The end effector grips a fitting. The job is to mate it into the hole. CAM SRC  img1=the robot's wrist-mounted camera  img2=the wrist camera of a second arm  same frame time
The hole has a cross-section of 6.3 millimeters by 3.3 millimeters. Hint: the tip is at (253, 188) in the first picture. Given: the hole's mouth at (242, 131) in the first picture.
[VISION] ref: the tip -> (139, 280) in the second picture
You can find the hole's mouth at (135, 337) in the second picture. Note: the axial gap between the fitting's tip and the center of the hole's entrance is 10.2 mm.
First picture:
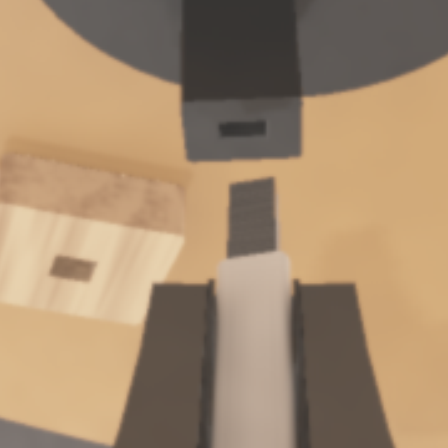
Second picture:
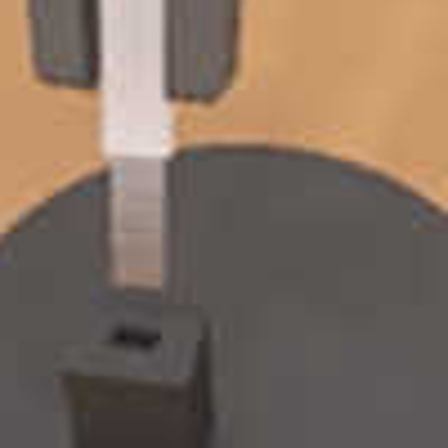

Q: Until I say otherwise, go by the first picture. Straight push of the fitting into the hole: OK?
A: No. Tilt the fitting's back end 21.8° away from the camera, pivoting on its tip. Roll it 9.0° clockwise, as seen from its back end. Move the fitting 1 mm left and 1 mm away from the camera. Then guide it straight in.

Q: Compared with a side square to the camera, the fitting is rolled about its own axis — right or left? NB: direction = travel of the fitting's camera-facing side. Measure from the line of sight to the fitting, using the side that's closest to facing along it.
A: Left

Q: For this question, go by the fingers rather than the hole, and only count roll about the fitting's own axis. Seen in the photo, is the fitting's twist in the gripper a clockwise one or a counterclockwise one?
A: It's a counterclockwise twist.

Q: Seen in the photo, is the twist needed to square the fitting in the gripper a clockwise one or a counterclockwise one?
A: It's a clockwise twist.
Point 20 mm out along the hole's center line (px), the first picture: (247, 255)
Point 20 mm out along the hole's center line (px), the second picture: (121, 228)
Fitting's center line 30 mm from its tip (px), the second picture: (136, 42)
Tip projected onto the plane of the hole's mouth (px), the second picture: (145, 334)
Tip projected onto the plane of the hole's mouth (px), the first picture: (251, 127)
